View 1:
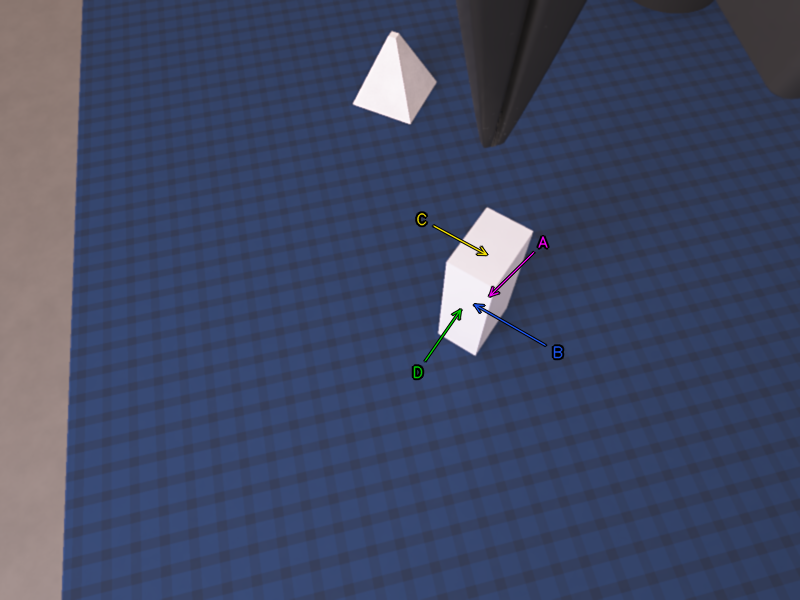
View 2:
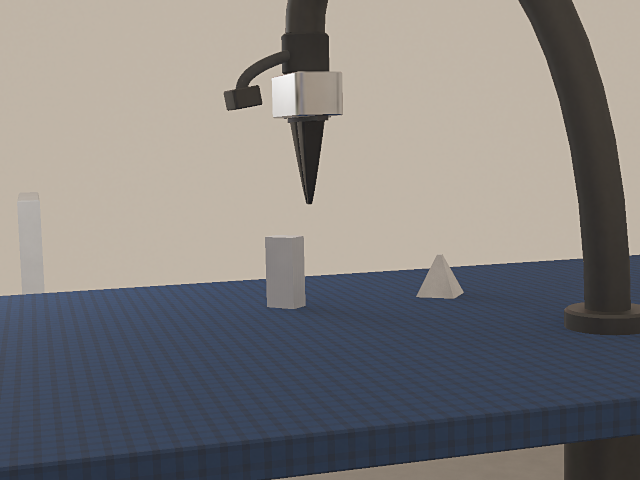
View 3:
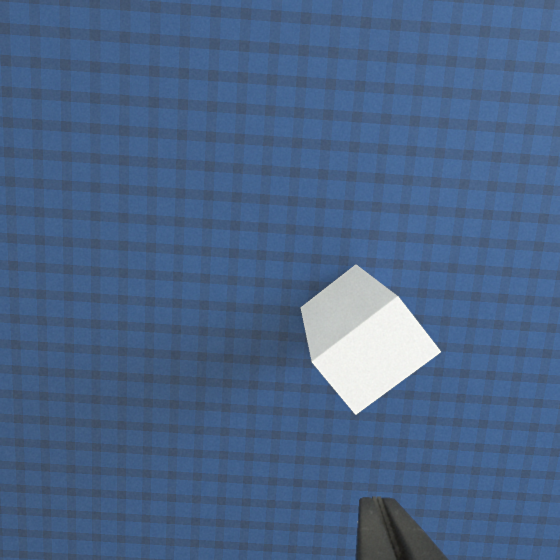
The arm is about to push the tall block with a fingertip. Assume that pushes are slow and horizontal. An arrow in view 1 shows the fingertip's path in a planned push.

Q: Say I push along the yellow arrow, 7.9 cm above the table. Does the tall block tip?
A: Yes.
